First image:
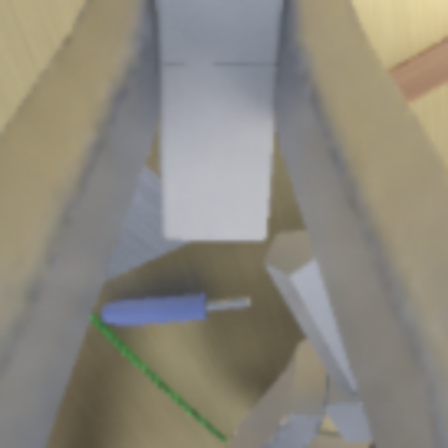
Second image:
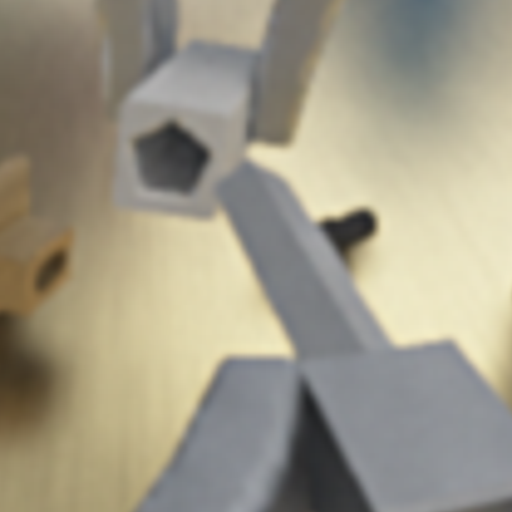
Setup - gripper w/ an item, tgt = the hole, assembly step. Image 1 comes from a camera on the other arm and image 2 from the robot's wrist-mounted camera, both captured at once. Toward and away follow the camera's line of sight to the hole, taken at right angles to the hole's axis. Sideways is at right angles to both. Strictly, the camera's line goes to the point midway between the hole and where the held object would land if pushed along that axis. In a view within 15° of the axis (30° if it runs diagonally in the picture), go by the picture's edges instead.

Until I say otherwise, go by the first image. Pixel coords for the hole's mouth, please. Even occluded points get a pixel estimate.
(215, 204)
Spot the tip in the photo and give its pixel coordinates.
(292, 251)
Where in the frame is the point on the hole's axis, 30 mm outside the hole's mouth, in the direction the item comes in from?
(213, 301)
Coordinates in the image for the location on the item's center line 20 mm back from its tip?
(319, 301)
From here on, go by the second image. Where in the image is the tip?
(250, 193)
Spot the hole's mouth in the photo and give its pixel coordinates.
(169, 161)
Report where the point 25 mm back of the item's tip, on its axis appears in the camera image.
(291, 267)
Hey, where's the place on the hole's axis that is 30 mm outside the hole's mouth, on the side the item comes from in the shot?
(127, 220)
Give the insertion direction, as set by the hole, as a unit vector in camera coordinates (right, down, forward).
[-0.01, -0.36, 0.93]
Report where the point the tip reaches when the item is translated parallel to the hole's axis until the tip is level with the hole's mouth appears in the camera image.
(259, 171)
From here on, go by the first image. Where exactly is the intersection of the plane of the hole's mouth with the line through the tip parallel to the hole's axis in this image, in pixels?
(297, 207)
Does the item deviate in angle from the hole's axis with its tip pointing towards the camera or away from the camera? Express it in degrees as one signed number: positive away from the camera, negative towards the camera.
-6
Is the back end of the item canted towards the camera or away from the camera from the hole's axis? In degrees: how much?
6° away
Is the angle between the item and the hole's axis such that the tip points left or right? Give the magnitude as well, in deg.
21° left
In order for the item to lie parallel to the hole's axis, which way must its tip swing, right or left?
right
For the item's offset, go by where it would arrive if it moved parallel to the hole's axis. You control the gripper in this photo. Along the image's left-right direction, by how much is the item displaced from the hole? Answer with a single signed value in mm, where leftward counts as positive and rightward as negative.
-15.3 mm
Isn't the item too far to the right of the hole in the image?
Yes
